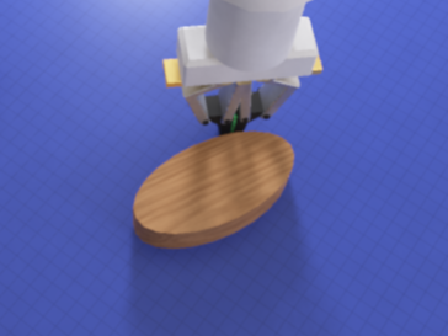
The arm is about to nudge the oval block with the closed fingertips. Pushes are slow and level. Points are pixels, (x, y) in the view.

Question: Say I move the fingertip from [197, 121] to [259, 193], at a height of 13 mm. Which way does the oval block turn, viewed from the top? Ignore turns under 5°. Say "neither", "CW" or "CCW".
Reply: CW
